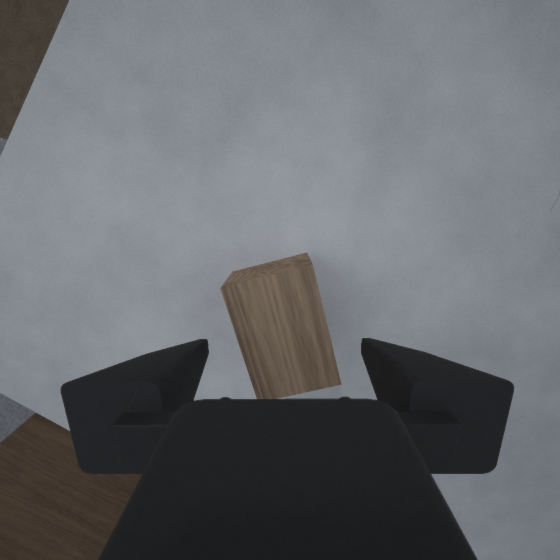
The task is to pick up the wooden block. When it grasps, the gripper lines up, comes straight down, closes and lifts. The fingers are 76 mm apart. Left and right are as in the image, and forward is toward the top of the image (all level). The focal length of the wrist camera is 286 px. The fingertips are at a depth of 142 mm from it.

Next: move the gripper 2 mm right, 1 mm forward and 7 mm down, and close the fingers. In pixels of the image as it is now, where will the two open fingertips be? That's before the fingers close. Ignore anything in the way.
[216, 337] and [362, 336]

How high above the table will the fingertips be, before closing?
18 mm

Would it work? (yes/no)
yes

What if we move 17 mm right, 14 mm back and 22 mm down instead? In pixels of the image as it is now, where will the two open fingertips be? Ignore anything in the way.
[248, 350] and [378, 349]

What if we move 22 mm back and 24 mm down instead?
[220, 360] and [347, 359]

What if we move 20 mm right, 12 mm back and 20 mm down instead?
[252, 348] and [384, 348]
